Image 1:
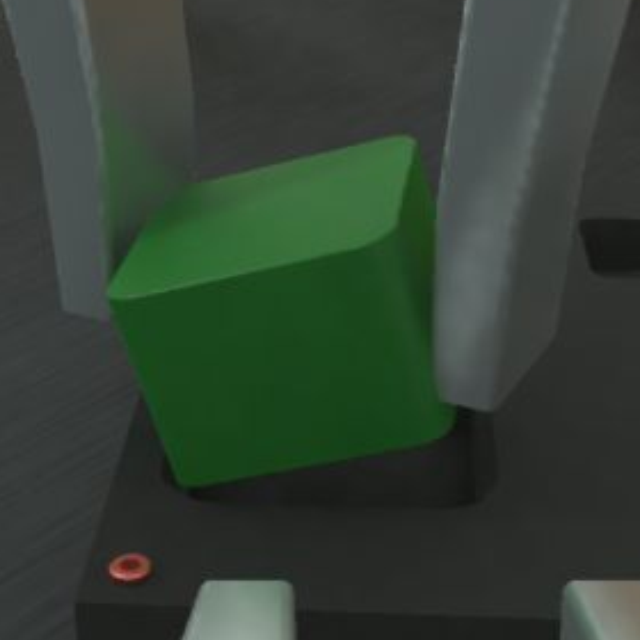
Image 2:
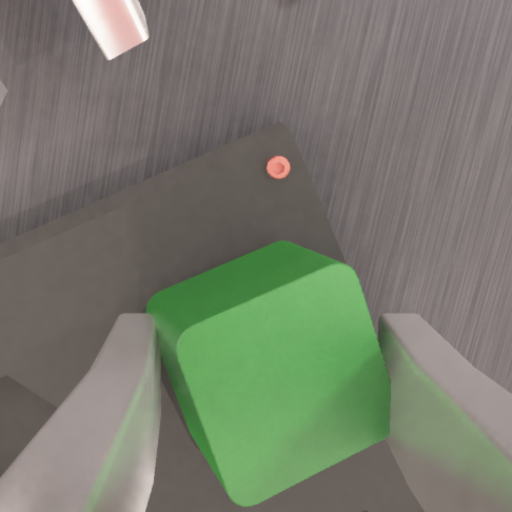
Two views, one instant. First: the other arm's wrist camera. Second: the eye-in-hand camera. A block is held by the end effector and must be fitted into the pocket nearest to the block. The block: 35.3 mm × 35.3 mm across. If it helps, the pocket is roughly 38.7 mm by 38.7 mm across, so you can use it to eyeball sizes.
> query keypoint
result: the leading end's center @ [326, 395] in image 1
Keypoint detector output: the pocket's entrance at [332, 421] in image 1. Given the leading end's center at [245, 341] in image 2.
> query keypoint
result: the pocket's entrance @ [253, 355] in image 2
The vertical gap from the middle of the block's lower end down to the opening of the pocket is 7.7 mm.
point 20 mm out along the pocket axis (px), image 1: [333, 284]
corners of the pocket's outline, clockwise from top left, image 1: [205, 353], [471, 359], [485, 502], [170, 492]
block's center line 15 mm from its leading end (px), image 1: [292, 291]
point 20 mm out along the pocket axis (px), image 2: [261, 399]
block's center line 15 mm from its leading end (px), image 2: [271, 364]
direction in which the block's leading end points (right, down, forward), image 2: [-0.27, -0.10, 0.96]
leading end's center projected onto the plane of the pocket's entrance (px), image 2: [242, 327]
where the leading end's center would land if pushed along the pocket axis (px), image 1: [326, 447]
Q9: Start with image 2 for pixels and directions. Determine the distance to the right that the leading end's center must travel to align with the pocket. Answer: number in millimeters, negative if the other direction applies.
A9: 1.2
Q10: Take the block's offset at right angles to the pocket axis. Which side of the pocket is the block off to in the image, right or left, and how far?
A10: Left, 1.2 mm
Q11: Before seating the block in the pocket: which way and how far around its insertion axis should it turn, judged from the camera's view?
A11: counterclockwise 5°
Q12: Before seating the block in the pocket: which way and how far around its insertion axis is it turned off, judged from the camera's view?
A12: clockwise 5°
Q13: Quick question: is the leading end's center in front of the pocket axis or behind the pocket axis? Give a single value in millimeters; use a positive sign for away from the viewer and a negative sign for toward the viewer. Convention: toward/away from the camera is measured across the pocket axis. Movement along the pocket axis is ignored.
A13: -7.0
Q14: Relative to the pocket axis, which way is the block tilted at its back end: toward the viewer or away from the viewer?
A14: toward
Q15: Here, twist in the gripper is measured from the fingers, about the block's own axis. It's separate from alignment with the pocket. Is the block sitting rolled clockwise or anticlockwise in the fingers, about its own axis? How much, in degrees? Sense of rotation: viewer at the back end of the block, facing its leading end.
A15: 20 deg anticlockwise
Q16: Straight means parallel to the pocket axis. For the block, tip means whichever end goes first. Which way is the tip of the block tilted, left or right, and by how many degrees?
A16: Left, 16 degrees
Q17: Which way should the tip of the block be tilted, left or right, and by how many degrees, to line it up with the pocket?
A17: Right, 16 degrees
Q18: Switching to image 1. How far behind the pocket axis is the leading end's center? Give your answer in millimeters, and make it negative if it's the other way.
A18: -7.1
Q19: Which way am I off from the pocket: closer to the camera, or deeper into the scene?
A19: Closer to the camera.
